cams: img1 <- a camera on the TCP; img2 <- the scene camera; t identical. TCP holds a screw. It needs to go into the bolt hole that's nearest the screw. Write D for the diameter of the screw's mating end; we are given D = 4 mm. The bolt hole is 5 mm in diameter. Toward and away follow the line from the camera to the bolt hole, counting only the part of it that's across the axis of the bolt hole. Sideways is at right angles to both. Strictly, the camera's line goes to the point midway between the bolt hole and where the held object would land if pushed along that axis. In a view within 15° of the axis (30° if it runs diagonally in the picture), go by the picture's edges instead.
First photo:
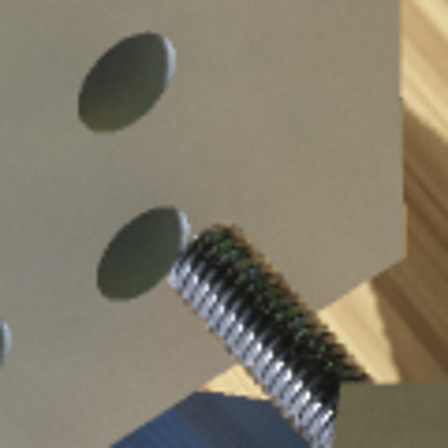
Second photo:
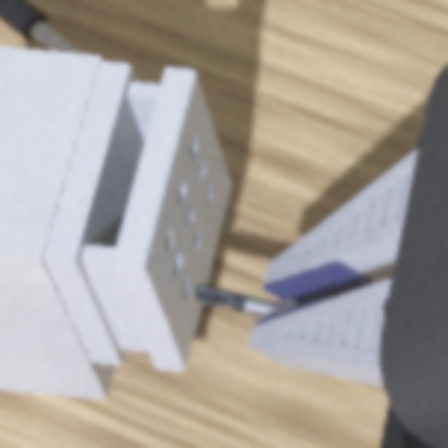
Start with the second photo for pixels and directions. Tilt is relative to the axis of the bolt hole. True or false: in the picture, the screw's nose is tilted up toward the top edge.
True
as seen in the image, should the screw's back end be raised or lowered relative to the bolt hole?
it should be raised.
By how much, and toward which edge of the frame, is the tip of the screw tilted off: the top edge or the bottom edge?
7° toward the top edge
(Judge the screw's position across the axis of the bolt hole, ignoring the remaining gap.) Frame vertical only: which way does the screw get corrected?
Toward the top
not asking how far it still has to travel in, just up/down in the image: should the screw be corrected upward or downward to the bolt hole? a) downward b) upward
b
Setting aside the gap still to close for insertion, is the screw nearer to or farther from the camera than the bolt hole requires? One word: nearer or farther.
farther
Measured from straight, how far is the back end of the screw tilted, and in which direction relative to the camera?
4°, toward the camera
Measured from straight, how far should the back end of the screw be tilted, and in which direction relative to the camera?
4°, away from the camera
